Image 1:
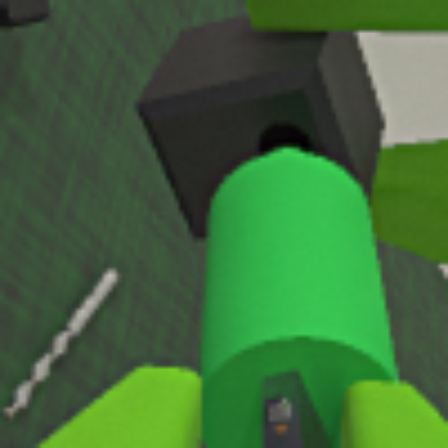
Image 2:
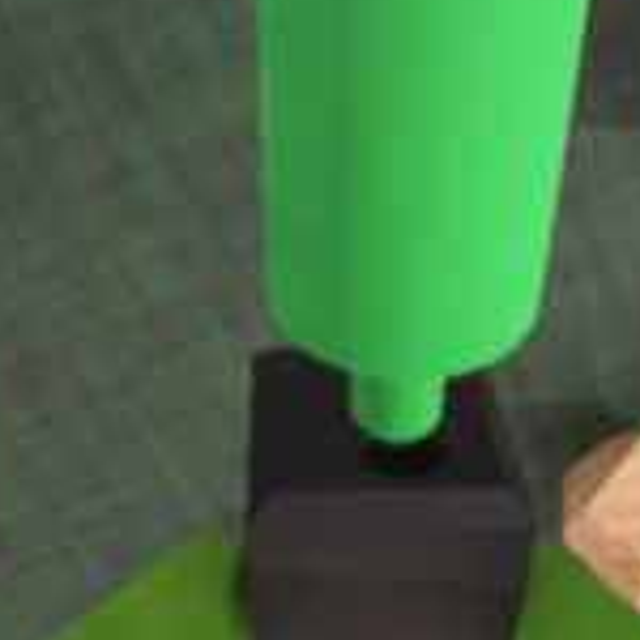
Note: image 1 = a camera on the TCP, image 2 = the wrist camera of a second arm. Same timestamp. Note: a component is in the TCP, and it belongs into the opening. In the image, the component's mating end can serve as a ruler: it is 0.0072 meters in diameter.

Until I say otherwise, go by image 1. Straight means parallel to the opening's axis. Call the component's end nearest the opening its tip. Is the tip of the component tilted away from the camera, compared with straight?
Yes

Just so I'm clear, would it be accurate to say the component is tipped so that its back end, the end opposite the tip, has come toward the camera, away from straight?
Yes

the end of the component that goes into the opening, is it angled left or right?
left

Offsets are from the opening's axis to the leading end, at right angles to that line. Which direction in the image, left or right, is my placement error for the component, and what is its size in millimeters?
Right, 1 mm

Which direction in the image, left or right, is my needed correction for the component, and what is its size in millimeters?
Left, 1 mm

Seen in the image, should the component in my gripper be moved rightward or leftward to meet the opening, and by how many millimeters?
Leftward, 1 mm
